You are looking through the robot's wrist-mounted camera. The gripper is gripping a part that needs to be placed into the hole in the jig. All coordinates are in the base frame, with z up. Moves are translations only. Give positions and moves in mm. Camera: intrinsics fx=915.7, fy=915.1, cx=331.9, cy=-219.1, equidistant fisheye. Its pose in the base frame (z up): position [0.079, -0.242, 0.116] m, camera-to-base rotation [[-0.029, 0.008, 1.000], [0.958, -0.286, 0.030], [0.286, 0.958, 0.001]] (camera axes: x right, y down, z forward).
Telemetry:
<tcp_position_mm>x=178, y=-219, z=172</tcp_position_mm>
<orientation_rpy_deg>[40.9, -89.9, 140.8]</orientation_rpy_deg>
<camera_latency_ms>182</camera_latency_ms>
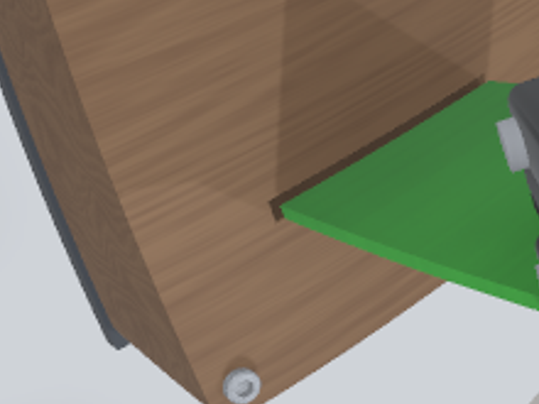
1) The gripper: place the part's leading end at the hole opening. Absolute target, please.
x=179, y=-220, z=172
